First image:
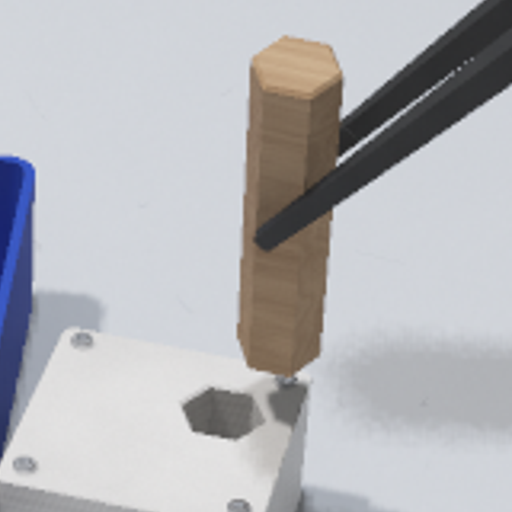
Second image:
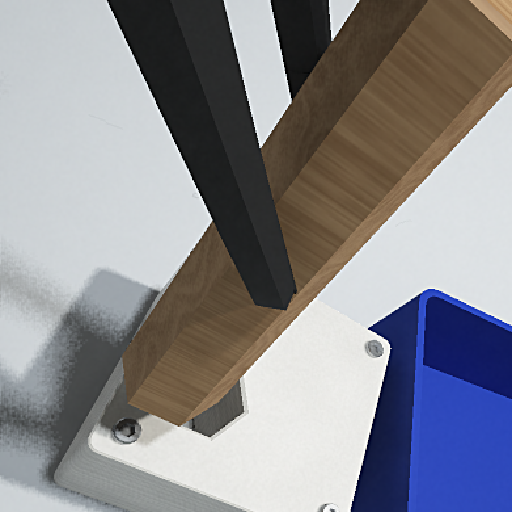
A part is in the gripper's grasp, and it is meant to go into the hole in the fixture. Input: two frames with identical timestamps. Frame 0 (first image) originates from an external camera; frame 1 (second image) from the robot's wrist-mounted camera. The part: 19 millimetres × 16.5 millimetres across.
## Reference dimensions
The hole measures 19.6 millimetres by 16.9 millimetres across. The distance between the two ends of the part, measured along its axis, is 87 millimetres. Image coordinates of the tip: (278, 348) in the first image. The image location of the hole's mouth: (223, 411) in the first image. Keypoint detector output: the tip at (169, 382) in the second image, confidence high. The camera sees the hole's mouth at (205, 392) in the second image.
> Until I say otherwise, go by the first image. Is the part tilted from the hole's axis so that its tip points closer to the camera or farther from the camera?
Farther
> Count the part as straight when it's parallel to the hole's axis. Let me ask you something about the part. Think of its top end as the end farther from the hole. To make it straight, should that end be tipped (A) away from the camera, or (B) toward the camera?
A
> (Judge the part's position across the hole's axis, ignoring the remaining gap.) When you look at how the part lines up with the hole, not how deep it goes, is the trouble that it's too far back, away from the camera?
Yes
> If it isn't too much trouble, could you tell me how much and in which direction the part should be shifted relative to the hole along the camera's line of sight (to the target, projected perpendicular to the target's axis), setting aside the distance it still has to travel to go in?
6 mm toward the camera
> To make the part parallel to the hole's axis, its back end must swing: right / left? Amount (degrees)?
1° right
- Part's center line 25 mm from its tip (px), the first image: (283, 272)
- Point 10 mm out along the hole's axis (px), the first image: (226, 376)
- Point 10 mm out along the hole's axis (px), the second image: (223, 378)
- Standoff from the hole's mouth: 15 mm
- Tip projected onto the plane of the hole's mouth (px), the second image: (147, 403)
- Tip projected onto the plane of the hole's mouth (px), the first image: (273, 399)
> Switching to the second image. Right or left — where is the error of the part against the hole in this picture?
Left
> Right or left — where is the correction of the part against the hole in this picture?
Right
